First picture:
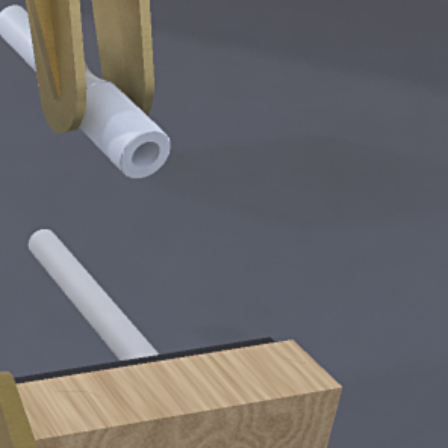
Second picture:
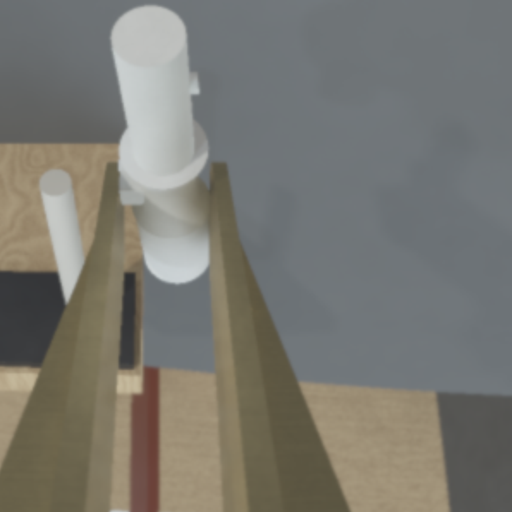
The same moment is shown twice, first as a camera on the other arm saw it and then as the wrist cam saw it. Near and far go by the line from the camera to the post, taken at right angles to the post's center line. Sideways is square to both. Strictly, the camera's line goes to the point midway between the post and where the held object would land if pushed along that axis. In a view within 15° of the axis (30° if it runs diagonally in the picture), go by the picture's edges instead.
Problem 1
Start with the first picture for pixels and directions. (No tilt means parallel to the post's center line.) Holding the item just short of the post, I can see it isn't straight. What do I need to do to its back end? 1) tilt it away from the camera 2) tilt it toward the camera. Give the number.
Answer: 1
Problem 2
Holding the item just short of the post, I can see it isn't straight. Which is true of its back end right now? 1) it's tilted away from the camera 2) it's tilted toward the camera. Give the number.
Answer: 2
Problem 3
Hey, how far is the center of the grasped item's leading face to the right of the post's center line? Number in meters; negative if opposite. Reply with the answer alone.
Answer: 0.0300
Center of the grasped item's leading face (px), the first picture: (145, 155)
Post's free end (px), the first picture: (41, 241)
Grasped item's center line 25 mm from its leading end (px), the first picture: (93, 103)
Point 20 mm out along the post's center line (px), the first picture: (8, 202)
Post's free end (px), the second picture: (55, 182)
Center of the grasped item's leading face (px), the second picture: (177, 252)
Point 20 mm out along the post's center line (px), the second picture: (44, 125)
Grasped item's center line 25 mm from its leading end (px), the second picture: (170, 197)
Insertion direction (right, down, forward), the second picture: [0.00, 0.60, 0.80]
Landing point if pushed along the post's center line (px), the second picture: (177, 259)
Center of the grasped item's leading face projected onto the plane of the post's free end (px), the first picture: (151, 160)
